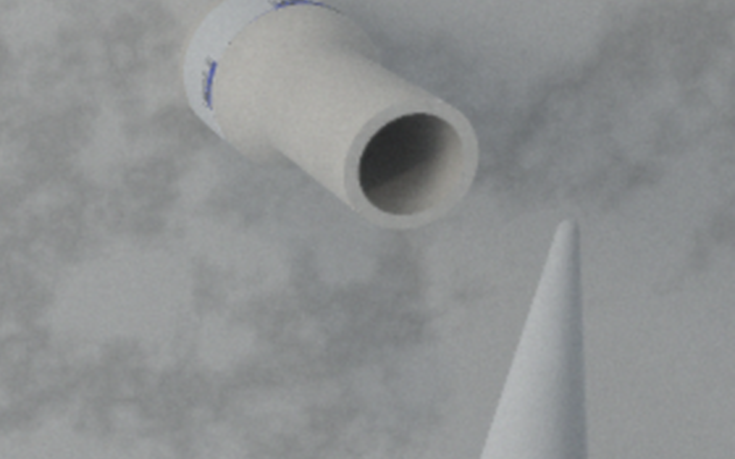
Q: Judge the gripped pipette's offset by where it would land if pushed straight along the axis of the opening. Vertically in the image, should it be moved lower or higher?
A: Lower
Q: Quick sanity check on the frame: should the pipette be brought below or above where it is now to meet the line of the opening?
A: Below
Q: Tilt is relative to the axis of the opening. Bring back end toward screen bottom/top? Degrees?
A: Toward screen top, 25.1°
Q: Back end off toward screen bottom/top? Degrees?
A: Toward screen bottom, 25.1°
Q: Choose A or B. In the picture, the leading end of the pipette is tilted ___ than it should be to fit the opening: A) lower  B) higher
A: B
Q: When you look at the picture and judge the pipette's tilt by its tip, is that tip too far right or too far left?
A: The tip is too far right.
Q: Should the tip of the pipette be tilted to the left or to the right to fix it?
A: The tip should be tilted to the left.
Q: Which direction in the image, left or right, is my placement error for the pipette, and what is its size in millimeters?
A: Right, 1.6 mm
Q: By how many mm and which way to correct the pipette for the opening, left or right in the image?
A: 1.6 mm left
